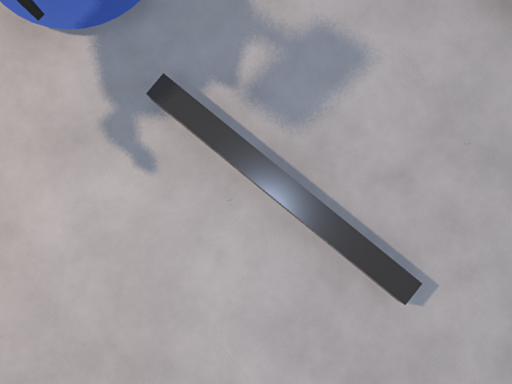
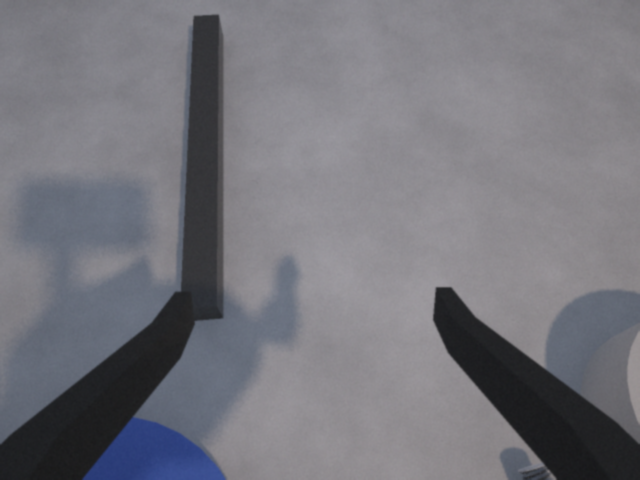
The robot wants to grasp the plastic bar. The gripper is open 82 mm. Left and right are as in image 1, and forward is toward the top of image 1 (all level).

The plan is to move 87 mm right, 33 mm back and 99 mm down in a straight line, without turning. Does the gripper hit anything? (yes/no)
no
